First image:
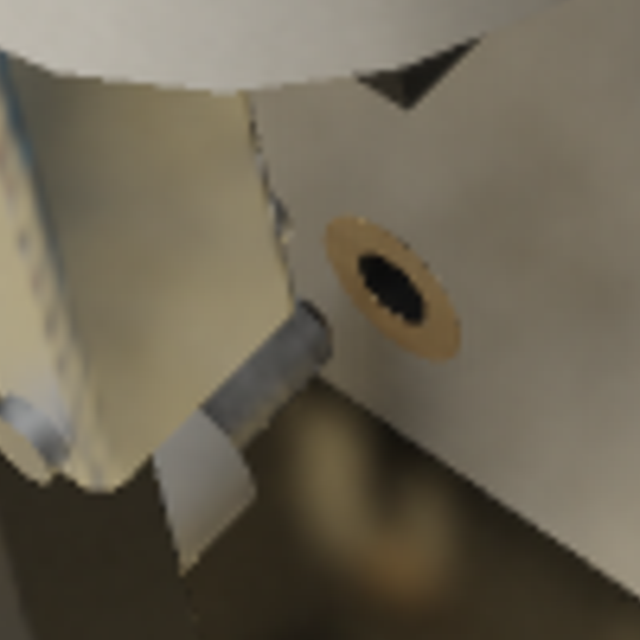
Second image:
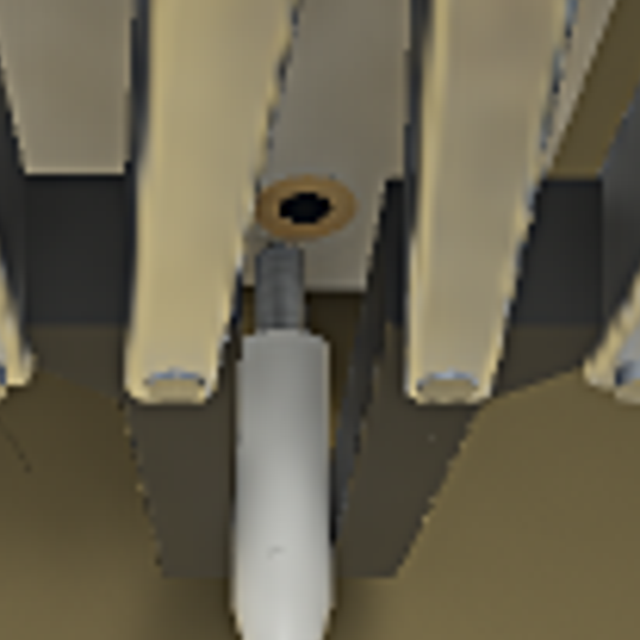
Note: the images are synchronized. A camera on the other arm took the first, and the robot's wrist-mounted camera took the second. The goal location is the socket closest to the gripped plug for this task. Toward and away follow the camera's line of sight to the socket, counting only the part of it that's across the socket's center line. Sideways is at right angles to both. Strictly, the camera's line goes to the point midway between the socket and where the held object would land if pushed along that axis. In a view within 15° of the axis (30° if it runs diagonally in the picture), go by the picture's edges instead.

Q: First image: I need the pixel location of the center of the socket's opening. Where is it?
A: (392, 288)
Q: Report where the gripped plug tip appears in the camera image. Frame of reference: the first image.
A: (309, 317)
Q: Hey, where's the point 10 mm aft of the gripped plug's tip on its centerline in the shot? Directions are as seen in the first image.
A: (201, 427)
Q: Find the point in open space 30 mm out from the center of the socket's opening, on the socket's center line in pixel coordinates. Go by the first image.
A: (56, 603)
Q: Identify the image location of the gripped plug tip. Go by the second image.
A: (280, 251)
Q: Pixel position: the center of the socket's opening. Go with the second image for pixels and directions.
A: (305, 208)
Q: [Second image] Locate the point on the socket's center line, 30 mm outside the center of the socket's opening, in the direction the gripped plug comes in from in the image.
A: (309, 473)
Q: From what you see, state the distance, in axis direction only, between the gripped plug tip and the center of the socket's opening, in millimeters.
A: 4.7
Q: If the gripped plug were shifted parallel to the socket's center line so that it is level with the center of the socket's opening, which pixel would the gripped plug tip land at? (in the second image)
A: (280, 209)
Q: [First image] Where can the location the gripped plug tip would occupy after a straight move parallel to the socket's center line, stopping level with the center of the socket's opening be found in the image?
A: (360, 270)
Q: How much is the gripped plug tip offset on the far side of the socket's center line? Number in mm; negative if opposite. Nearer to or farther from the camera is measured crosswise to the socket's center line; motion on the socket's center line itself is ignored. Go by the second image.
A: 0.1
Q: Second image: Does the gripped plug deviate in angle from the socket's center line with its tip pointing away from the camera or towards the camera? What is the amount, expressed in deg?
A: 4.8 deg towards
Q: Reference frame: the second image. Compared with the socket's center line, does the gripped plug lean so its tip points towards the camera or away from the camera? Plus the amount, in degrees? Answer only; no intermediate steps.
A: 4.8 deg towards
